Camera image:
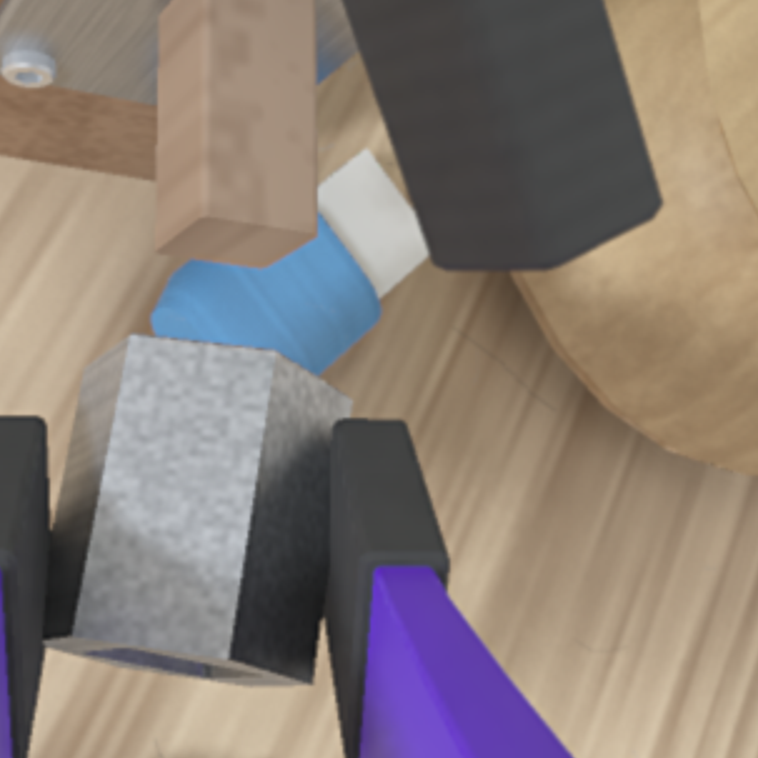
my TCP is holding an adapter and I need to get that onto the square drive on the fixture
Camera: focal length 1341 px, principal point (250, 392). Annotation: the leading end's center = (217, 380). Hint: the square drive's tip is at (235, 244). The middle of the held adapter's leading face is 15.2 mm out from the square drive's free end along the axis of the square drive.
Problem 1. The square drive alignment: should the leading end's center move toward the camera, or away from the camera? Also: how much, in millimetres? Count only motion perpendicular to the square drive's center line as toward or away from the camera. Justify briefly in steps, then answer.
Leading end at (217, 380), square drive at (235, 244)
Gap along the axis ≈ 15.2 mm
Pushed straight on, it lands at (218, 226)
Its miss has a component of 17.9 px toward the camera
Scale that way ≈ 3.29 px/mm
Offset = 17.9 / 3.29 = 5.4 mm
Answer: away, 5.4 mm

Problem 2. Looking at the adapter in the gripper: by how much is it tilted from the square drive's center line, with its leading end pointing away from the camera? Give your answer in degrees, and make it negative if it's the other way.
+5

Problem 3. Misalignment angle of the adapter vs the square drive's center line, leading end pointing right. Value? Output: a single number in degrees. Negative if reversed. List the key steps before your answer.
Leading end at (217, 380)
20 mm back along its center line: (181, 592)
If it were straight, that would be at (215, 597)
The difference has a component of 34.2 px left
At about 11.16 px/mm, that's 34.2 / 11.16 = 3.1 mm
Its back end leans asin(3.1 / 20) = 9° that way, so its leading end points right
Answer: +9
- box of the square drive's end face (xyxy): [152, 215, 321, 269]
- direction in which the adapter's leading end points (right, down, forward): [0.15, -0.94, 0.29]
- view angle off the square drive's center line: 72°
